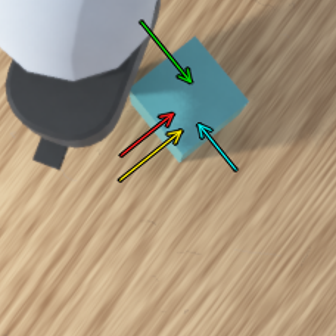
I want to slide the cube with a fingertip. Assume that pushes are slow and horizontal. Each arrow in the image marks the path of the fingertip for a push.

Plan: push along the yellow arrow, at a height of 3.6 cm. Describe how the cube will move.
It slides, and turns counterclockwise by about 15° (seen from above).
